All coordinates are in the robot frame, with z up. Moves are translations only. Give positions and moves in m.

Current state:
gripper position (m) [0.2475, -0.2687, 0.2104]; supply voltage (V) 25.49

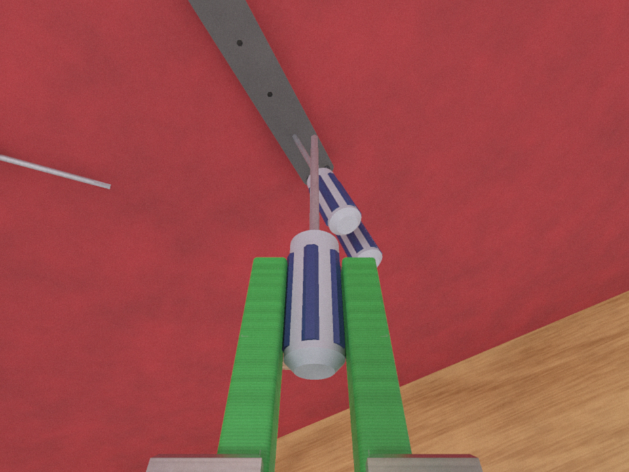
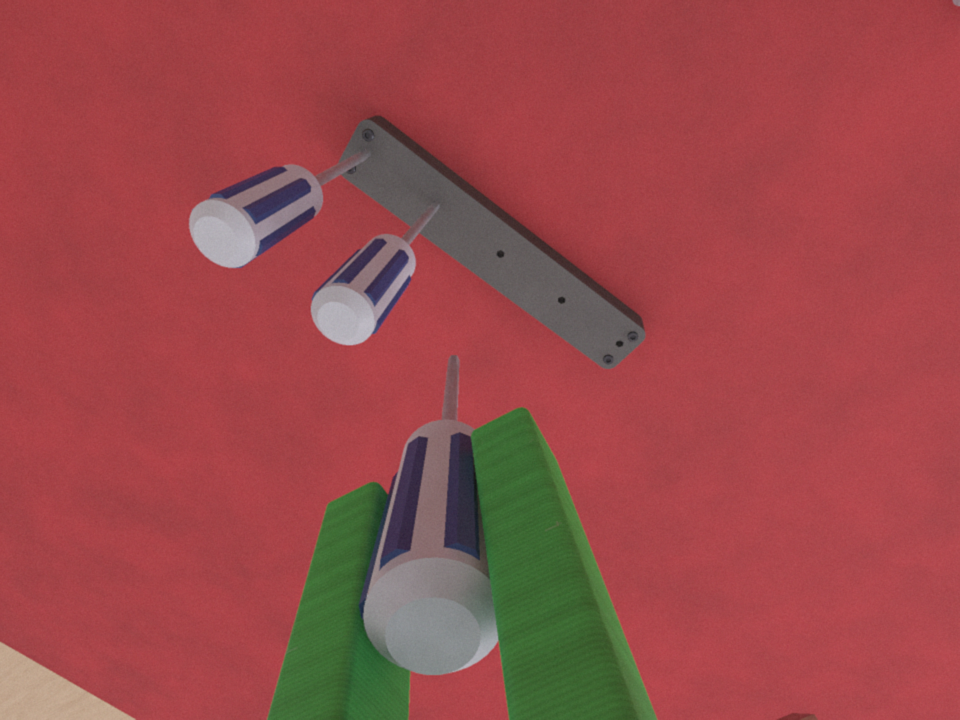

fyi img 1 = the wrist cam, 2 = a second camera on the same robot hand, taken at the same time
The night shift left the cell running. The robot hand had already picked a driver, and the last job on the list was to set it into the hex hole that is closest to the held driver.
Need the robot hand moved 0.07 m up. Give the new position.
[0.2475, -0.2687, 0.2804]
